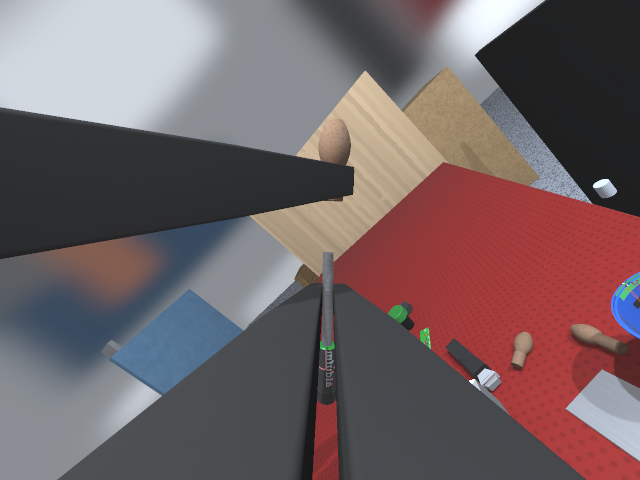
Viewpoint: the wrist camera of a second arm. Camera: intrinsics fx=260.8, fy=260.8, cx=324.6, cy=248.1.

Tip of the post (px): (328, 252)
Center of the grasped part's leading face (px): (332, 200)
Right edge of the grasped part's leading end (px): (342, 201)
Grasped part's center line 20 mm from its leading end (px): (334, 163)
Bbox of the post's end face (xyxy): [322, 251, 333, 253]
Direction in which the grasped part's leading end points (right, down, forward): [-0.03, 0.99, 0.15]
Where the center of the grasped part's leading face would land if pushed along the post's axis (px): (332, 253)
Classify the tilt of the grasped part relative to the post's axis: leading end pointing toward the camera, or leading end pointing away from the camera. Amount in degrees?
1 deg toward
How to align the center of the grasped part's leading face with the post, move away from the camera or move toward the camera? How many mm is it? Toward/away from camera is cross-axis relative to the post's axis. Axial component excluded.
Unclear from this view: somewhere between 8.0 mm toward and 6.0 mm away. I'd look again from closer, or from another side.
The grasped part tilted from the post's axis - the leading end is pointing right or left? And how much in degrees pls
1 deg left
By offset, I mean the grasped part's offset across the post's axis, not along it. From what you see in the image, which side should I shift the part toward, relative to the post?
The left
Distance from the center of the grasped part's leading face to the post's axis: 2.7 mm
